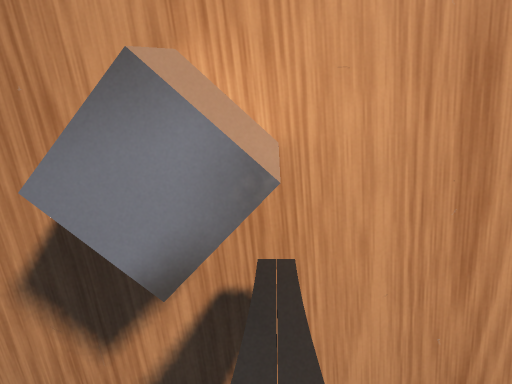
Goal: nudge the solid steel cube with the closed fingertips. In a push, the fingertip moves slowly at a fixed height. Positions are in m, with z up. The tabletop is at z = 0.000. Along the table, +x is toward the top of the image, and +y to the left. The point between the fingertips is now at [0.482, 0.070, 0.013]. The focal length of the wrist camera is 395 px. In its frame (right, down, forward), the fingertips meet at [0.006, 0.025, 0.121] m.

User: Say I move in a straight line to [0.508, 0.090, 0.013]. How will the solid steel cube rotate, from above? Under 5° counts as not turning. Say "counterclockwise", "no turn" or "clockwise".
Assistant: no turn

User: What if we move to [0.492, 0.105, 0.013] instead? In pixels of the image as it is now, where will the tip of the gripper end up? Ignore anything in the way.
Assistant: [159, 242]
